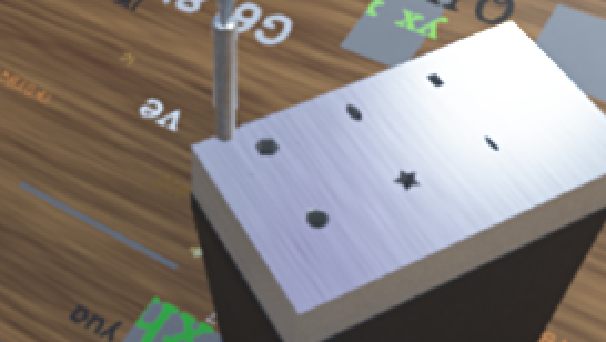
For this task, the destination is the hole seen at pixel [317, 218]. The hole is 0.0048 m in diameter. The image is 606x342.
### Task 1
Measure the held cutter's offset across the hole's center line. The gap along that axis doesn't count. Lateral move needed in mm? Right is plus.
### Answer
19 mm
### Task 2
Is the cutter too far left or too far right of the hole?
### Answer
left
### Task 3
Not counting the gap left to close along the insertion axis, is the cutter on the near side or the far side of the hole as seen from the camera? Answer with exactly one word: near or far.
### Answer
near
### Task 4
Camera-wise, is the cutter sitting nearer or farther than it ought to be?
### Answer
nearer
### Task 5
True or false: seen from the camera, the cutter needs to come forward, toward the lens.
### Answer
False
